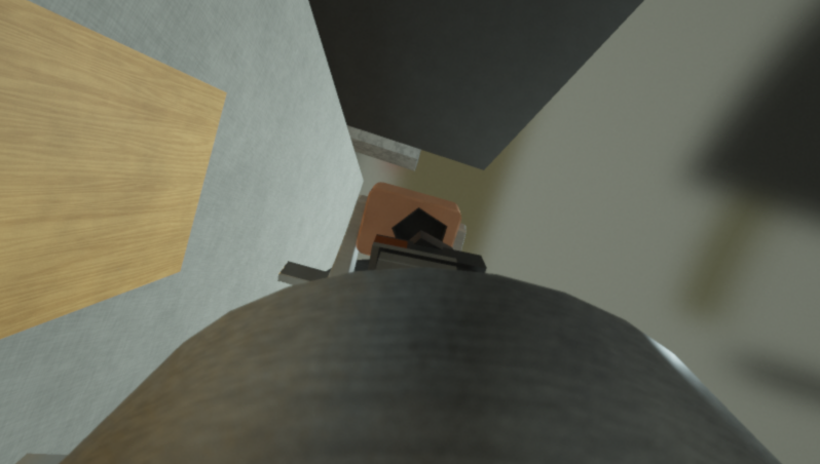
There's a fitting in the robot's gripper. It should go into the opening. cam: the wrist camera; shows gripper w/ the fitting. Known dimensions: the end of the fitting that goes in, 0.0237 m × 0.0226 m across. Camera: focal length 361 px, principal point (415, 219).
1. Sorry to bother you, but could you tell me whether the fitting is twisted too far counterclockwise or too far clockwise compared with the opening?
Counterclockwise
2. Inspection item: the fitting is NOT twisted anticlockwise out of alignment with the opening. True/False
False
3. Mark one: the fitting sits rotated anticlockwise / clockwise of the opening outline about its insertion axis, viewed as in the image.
anticlockwise
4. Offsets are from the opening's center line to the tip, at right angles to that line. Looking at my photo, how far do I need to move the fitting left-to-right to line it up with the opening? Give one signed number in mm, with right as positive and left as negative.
-2.2 mm
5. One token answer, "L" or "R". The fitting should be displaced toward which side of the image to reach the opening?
L
